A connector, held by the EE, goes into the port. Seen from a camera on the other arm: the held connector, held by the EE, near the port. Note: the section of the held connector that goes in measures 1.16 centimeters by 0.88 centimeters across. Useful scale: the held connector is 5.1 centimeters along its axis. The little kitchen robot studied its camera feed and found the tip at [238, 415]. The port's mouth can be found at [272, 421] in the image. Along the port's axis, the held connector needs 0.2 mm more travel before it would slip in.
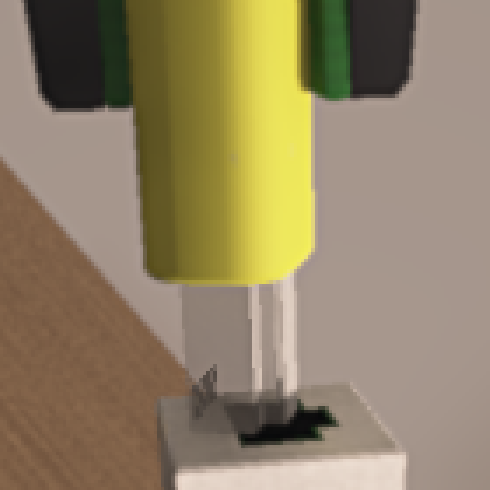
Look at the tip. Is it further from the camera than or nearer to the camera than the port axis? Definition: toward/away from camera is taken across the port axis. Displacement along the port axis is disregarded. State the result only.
Further

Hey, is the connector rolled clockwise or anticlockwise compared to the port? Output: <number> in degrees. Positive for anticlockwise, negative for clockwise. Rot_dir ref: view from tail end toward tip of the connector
-24

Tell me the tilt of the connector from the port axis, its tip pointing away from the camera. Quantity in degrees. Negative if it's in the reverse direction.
0
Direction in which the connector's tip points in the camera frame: [0.03, 0.91, 0.41]
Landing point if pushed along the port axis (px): [238, 416]
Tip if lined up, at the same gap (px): [272, 420]
